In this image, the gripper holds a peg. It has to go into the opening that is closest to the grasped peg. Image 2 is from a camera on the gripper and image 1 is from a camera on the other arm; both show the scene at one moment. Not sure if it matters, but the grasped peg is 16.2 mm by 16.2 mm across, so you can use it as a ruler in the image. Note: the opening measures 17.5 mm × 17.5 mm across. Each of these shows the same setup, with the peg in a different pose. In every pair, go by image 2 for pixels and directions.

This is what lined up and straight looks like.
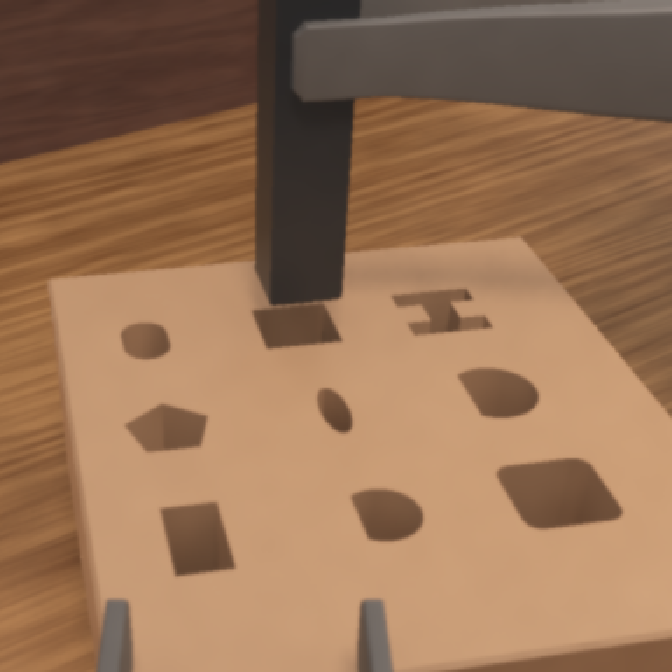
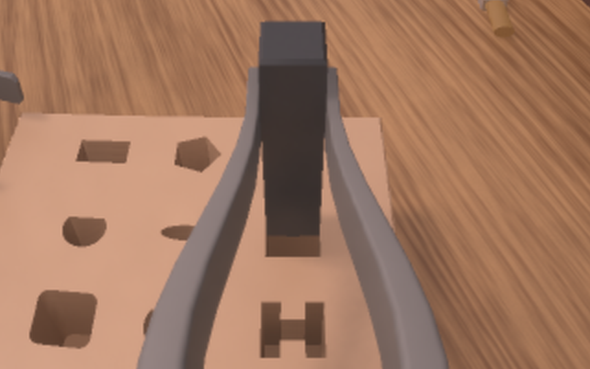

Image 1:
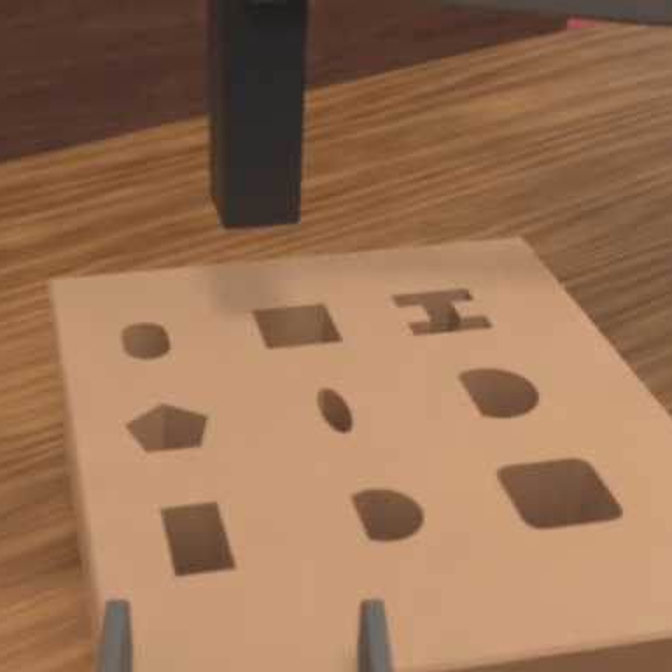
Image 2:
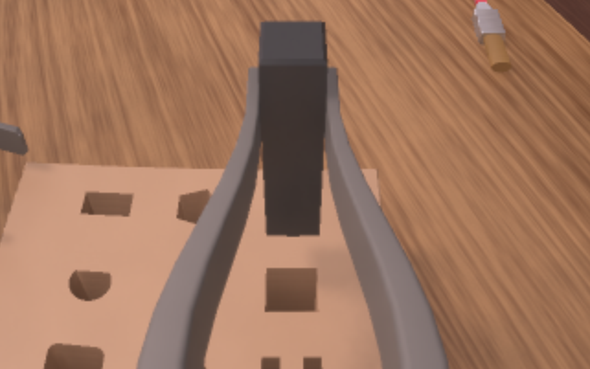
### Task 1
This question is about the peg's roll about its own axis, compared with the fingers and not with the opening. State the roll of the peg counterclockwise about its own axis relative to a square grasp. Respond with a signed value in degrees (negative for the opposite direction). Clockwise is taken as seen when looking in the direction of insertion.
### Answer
0
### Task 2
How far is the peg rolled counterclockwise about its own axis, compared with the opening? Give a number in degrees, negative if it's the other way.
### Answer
0
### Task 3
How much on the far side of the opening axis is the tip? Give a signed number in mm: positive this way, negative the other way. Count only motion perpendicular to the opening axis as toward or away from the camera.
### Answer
10.1
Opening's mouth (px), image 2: [291, 289]

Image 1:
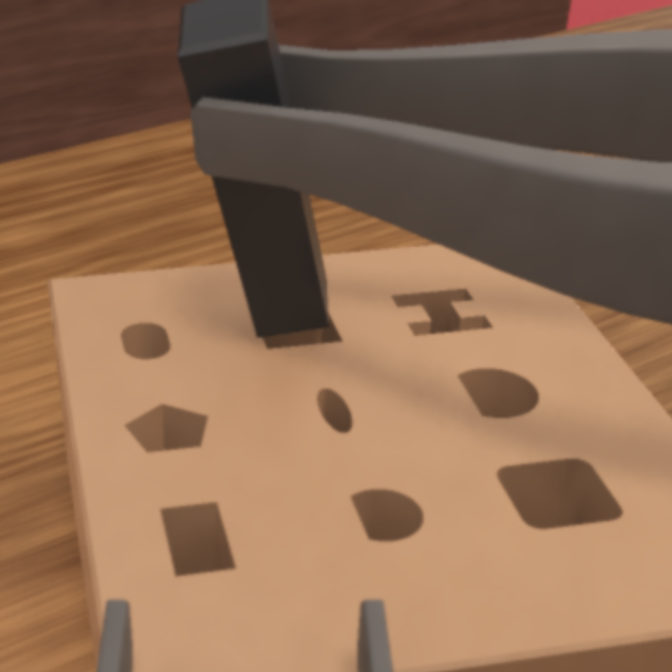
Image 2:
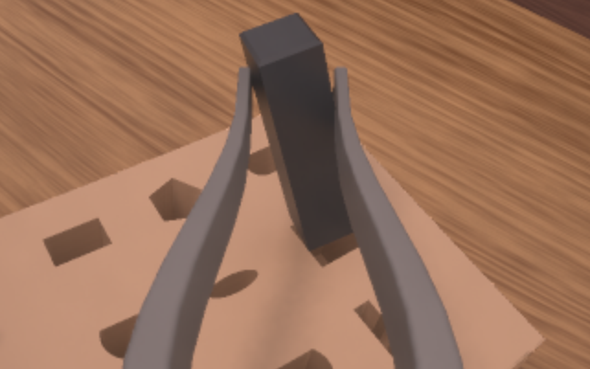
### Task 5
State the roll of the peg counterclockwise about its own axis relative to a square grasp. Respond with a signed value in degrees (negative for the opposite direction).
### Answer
21
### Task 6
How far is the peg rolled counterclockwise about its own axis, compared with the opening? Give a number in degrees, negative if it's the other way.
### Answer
-13
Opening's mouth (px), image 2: [328, 234]

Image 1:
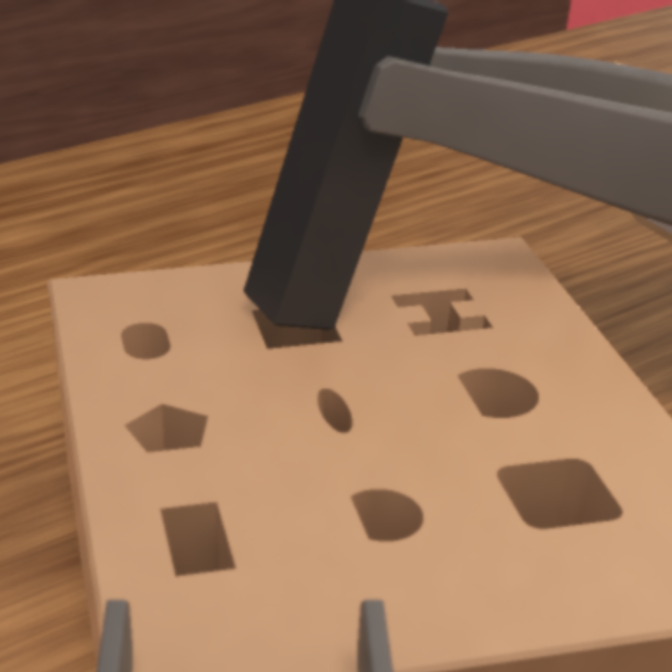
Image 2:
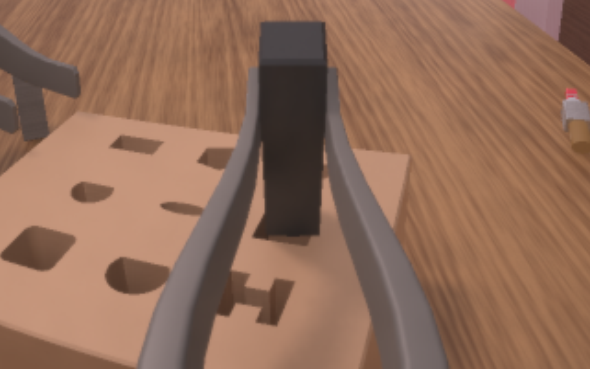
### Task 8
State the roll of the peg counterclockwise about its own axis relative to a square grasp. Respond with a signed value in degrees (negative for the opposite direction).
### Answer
0
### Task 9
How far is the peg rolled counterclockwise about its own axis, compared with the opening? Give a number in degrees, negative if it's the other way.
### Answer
15
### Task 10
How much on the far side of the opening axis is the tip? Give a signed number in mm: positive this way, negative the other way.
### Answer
1.3
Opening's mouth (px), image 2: [286, 225]

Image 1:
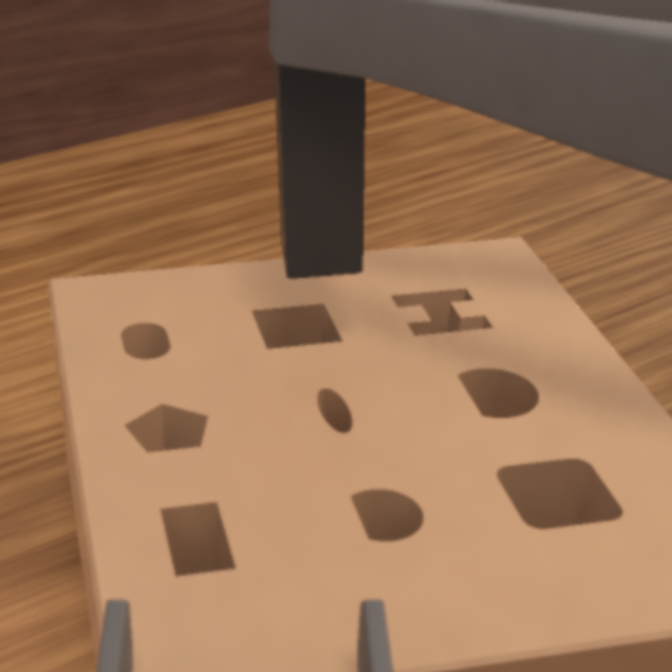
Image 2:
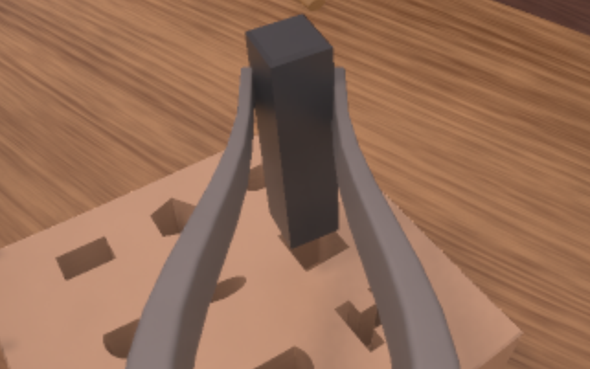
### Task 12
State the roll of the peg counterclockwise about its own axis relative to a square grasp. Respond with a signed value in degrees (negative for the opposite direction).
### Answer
25
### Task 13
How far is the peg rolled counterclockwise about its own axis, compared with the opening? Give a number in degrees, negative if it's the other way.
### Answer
-8
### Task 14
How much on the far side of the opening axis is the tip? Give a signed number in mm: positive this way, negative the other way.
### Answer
-6.2
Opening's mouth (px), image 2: [313, 241]
